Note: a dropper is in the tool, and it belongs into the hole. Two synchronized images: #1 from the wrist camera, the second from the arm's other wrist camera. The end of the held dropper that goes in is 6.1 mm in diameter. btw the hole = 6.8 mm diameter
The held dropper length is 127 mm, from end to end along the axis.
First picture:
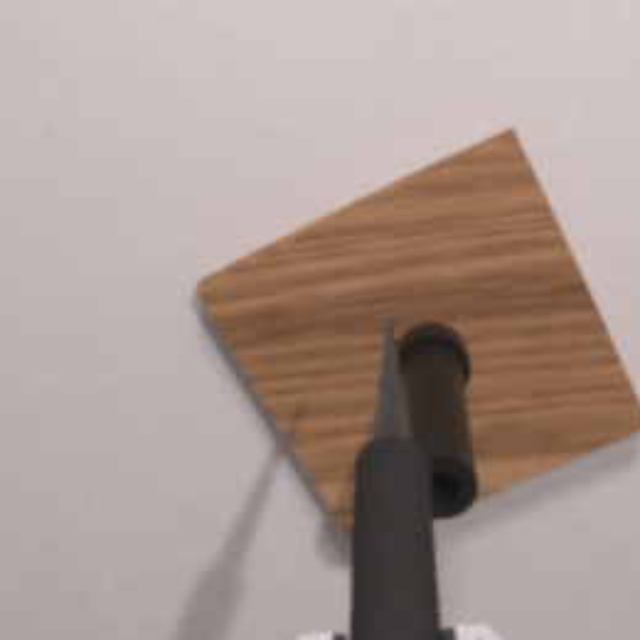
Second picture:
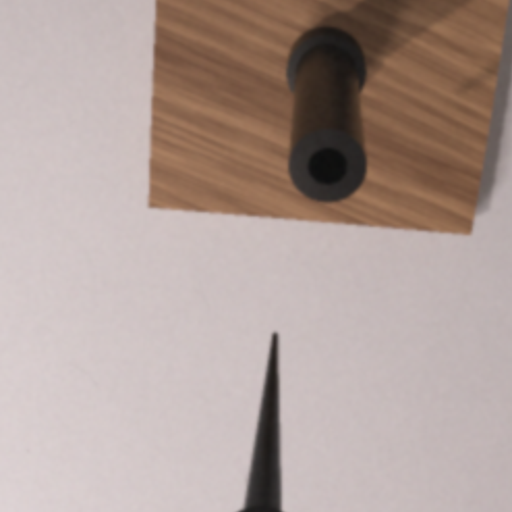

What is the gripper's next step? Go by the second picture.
Shift the dropper 8.1 mm right and 33.5 mm to the near side. Then slide it straight in.
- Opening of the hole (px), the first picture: [441, 488]
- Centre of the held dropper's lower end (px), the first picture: [389, 321]
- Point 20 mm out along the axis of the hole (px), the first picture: [446, 544]
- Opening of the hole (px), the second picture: [327, 166]
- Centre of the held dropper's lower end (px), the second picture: [275, 335]
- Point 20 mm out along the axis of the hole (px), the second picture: [328, 215]
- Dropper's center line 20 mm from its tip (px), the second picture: [270, 396]
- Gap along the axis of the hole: 0.2 mm
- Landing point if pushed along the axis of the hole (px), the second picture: [275, 334]
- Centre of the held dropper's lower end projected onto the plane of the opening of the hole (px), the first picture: [389, 321]
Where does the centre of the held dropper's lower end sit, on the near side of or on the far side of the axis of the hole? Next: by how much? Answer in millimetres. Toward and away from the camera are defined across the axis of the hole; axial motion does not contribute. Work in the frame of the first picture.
33.7 mm to the near side
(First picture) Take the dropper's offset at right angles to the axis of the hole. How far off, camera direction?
33.7 mm too close to the camera.
